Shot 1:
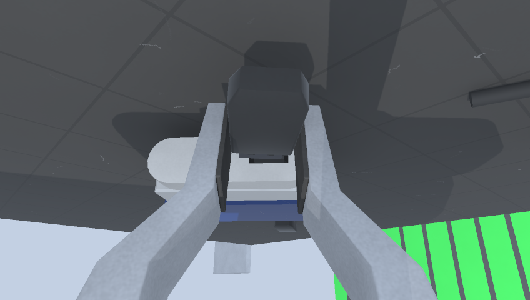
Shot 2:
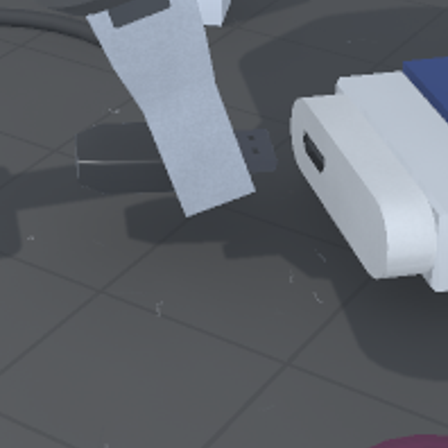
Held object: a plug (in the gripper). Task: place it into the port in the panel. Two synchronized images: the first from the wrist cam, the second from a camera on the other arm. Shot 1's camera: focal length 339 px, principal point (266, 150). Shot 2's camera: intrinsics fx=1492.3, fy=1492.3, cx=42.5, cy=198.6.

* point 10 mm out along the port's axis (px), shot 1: (266, 146)
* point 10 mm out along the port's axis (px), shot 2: (271, 157)
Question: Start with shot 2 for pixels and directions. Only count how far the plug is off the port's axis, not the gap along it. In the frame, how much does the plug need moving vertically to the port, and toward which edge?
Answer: 1.2 mm, toward the bottom edge
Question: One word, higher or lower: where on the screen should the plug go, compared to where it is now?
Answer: lower
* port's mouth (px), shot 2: (313, 153)
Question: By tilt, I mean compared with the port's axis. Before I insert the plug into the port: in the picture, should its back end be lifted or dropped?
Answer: Dropped
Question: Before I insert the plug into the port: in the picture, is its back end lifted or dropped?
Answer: Lifted
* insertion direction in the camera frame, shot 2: [0.98, -0.11, 0.13]
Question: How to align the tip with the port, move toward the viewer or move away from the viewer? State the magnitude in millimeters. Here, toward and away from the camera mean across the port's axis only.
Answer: away, 3.0 mm
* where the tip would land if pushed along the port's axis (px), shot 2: (317, 147)
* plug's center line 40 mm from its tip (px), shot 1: (269, 89)
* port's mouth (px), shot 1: (268, 156)
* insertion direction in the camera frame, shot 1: [0.07, 0.37, 0.93]
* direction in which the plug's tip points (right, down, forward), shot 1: [-0.07, 0.37, 0.93]
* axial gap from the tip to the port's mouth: 10.8 mm
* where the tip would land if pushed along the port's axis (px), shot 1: (263, 163)
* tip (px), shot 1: (260, 152)
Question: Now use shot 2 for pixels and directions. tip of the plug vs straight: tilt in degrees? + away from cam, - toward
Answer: -6.9°
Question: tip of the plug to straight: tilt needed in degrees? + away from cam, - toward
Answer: +6.9°
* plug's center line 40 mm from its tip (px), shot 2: (95, 158)
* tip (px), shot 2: (271, 152)
